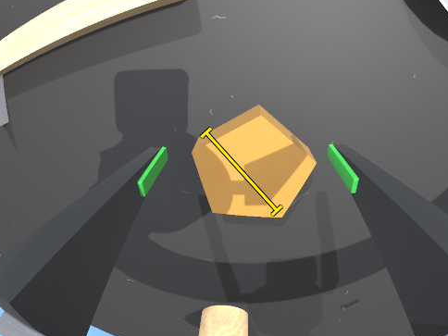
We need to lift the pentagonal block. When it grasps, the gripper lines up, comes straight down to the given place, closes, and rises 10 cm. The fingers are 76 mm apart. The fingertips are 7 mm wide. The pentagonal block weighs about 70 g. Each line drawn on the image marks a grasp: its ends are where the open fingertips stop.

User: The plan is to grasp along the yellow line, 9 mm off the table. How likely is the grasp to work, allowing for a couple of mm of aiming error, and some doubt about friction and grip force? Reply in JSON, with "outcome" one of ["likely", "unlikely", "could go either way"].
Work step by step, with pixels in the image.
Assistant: Open fingertips: (206, 132) and (276, 210)
Way in: clear.
The fingers overlap it by 13 mm from their tips.
Width at the pads: 70 mm
Once gripped, the pads press on it about 20° from head-on.
Weight: about 70 g
Center of mass: (252, 167), 9 mm horizontally from the middle of where it's gripped
The pads can hold that.
Answer: {"outcome": "likely"}
